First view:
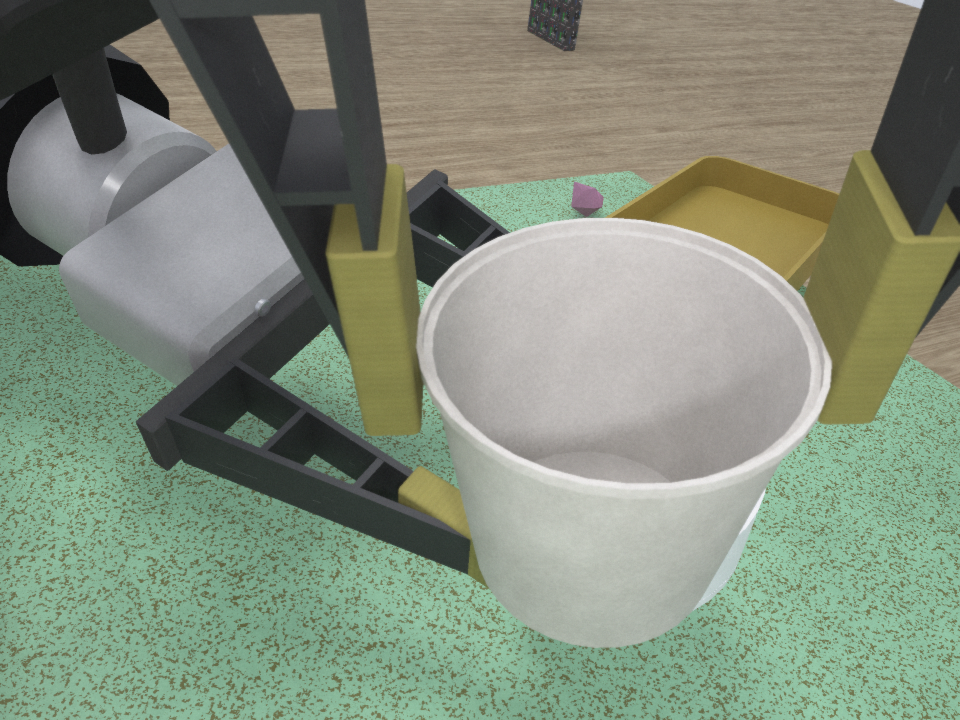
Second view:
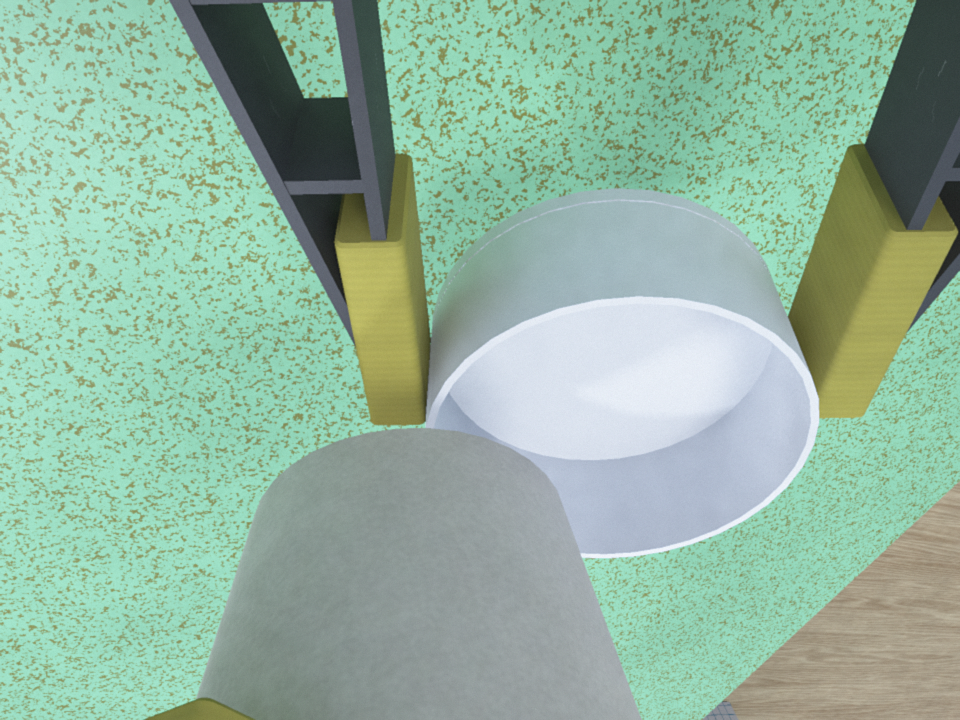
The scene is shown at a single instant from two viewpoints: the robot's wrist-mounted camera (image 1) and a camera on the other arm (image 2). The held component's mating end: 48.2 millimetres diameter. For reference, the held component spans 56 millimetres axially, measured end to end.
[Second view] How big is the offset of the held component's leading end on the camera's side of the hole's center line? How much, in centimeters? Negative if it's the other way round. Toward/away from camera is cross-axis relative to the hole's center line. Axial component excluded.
-0.6
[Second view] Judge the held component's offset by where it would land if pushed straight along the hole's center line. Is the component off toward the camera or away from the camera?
away from the camera
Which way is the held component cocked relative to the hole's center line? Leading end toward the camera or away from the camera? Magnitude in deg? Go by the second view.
away, 2°
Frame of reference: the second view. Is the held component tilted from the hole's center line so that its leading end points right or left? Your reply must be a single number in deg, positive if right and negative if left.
-5
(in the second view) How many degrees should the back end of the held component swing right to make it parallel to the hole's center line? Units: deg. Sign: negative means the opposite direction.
-5
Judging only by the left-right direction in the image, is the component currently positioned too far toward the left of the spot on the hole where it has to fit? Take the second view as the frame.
Yes
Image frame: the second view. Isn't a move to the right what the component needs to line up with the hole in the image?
Yes
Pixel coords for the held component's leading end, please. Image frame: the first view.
(592, 539)
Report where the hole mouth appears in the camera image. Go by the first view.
(633, 450)
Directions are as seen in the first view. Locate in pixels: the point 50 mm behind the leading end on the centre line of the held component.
(615, 359)
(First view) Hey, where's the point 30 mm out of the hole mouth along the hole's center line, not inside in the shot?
(647, 366)
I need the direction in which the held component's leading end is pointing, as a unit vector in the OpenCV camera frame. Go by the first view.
[0.01, 0.73, 0.68]
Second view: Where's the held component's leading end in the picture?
(411, 536)
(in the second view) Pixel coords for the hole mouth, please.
(618, 447)
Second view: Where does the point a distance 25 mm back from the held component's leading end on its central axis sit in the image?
(415, 686)
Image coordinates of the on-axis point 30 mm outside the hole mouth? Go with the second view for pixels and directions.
(644, 616)
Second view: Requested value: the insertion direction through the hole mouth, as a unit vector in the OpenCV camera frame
[0.00, -0.69, 0.72]
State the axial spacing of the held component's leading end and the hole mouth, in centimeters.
1.2 cm
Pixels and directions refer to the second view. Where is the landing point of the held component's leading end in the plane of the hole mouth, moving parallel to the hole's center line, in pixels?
(415, 476)
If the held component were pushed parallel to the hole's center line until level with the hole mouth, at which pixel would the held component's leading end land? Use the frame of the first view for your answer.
(588, 568)
